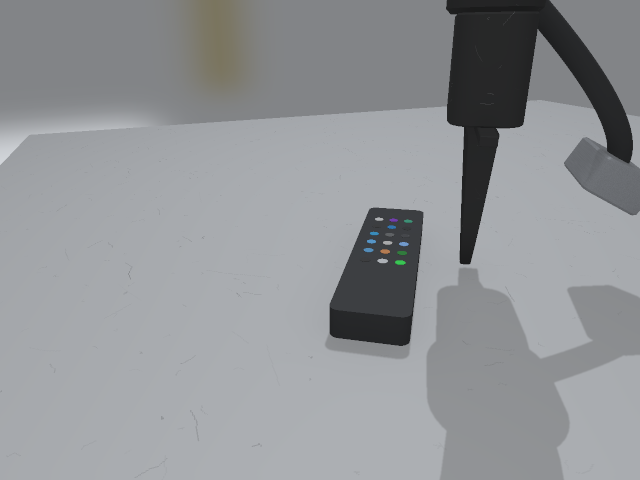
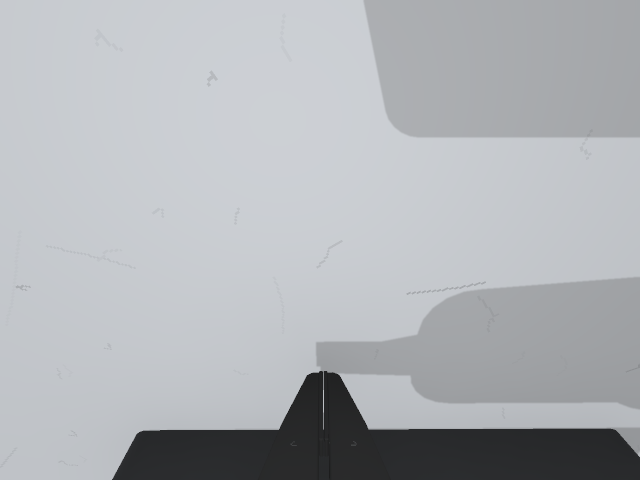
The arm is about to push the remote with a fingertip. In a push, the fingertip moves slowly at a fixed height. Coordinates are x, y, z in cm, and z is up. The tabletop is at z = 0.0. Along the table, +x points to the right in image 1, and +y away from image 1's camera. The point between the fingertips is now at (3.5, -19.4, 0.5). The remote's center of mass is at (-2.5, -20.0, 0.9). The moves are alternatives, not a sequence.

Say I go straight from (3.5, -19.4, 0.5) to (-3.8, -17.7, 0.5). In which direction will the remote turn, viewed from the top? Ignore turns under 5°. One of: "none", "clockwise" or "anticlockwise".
anticlockwise

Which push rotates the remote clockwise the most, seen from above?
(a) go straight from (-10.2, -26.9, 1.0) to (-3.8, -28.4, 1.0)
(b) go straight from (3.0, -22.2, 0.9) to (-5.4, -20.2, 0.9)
(b)

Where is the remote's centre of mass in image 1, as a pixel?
(385, 261)

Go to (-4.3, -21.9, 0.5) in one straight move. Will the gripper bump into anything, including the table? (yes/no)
yes

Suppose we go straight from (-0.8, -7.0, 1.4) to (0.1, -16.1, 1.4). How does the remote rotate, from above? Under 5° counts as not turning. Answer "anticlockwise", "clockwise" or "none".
clockwise

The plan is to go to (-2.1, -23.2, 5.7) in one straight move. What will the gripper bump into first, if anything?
Nothing

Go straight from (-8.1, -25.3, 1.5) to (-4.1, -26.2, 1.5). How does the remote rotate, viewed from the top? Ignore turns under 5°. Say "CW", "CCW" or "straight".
CCW

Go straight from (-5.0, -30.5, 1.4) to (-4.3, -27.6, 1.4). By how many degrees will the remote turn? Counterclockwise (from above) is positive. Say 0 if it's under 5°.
0

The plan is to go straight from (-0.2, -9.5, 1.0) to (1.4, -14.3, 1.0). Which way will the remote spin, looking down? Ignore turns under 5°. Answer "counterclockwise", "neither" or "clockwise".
clockwise

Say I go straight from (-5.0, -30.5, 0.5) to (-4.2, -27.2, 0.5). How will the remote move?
It slides along with almost no turn.

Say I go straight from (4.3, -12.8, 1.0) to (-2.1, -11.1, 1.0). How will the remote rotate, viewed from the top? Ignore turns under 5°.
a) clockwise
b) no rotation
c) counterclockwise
c

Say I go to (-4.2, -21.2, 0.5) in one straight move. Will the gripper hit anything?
Yes.

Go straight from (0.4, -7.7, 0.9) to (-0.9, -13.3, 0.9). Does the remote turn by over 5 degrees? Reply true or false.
false

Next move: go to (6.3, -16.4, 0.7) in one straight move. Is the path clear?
Yes.

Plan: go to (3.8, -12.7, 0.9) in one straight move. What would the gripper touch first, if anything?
Nothing

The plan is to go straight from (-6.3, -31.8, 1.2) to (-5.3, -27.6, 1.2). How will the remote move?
It slides along with almost no turn.

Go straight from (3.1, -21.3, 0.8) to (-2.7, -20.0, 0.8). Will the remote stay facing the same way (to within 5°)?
Yes
